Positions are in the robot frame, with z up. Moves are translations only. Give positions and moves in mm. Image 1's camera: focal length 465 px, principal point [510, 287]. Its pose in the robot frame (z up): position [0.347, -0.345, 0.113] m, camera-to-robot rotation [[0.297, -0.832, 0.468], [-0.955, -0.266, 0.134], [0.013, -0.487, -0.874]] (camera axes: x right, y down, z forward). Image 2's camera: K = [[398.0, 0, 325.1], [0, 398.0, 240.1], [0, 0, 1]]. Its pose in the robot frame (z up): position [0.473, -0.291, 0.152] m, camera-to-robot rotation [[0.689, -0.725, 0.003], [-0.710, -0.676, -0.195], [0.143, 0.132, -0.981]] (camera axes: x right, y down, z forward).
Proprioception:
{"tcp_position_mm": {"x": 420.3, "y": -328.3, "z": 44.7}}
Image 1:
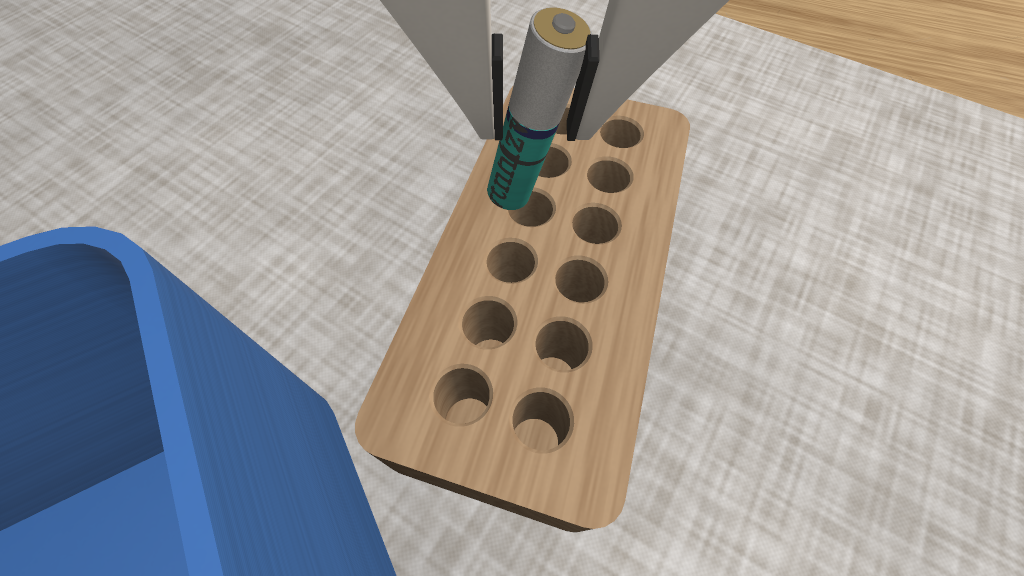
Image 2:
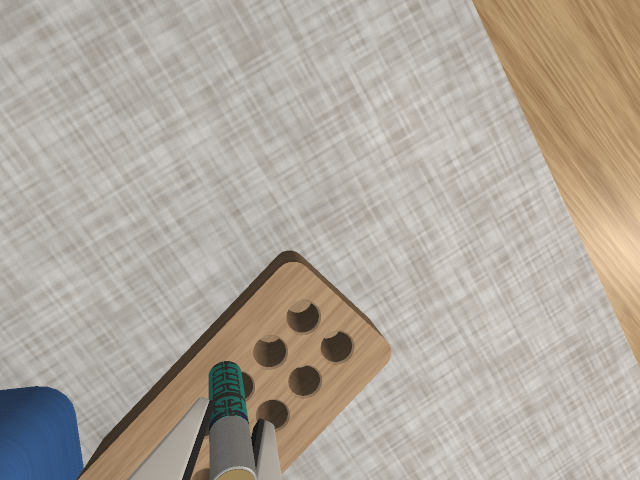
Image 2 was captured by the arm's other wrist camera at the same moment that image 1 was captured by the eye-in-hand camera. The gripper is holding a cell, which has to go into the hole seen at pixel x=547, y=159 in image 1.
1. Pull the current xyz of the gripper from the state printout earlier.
{"x": 420.3, "y": -328.3, "z": 44.7}
